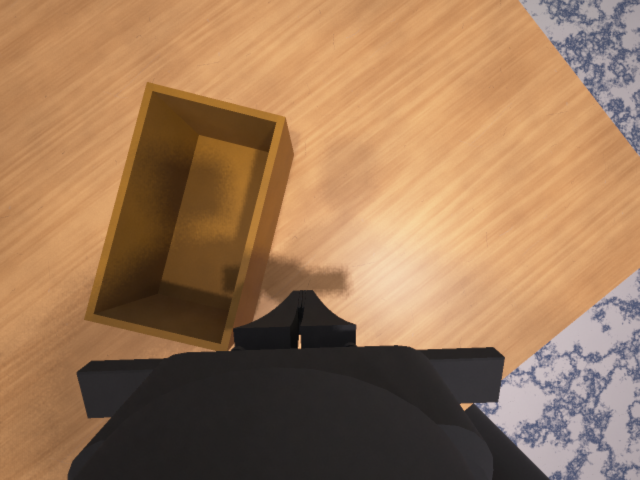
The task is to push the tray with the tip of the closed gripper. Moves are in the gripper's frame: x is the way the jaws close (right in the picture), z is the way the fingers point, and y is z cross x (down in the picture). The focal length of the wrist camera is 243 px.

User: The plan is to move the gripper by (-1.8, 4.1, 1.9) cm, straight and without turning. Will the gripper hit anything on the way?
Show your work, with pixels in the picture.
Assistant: Path of the gripper's tip: (303, 302) to (278, 347)
Height above the table: 4.8 cm to 2.1 cm
Nothing is in the way.
Answer: No

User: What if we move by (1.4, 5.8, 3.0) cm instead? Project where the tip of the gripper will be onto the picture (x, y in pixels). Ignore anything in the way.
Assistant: (326, 356)
